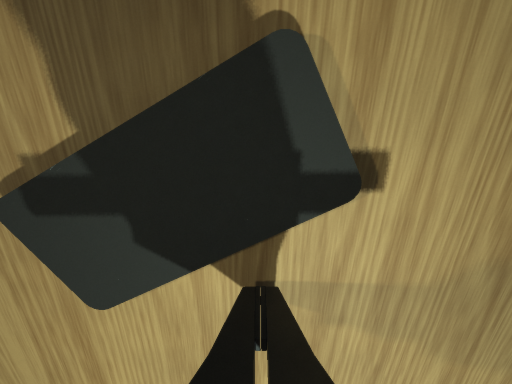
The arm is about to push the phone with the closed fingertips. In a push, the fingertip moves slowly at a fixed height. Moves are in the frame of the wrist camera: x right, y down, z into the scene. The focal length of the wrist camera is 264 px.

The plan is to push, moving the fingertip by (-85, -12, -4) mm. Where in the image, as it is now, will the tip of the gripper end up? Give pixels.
(82, 270)

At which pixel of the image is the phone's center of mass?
(176, 196)

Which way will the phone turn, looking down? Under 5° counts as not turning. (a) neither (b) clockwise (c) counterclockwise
b

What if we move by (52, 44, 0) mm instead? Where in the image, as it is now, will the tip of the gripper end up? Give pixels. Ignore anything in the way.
(366, 380)

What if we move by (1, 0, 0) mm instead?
(261, 291)
